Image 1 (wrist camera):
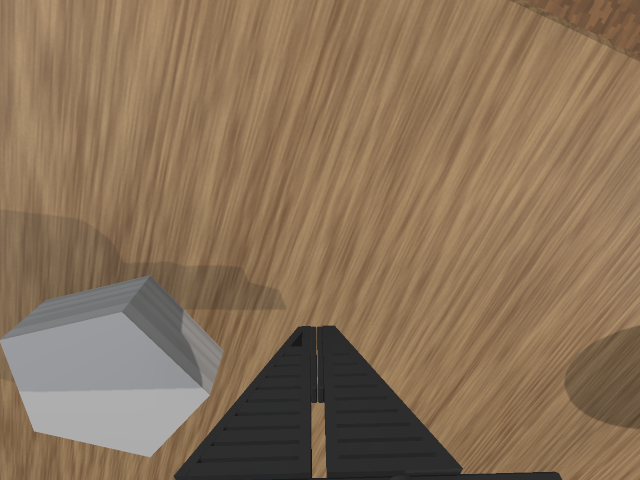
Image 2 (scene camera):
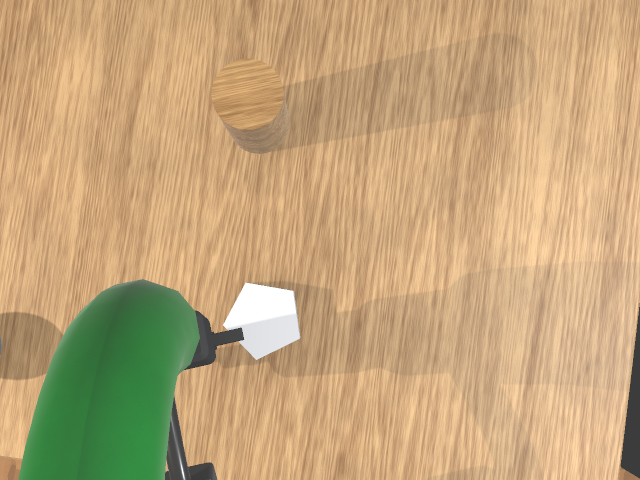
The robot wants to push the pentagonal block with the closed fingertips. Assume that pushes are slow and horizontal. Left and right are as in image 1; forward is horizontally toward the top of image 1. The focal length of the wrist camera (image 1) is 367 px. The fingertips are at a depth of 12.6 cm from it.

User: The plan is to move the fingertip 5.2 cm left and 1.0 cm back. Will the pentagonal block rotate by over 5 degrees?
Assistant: No.
